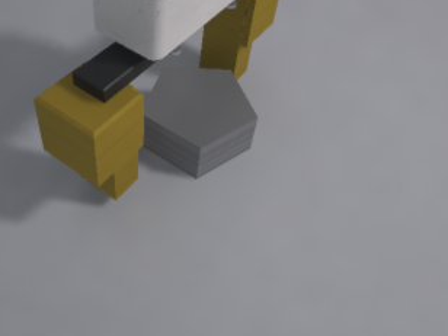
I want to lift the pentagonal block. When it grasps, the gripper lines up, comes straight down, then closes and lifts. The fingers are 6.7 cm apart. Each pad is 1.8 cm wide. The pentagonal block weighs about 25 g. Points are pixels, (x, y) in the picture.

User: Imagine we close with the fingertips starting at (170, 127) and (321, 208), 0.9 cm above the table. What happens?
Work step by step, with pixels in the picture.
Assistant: Way in: a finger hits the pentagonal block at (180, 99).
Answer: A finger hits the pentagonal block on the way in.
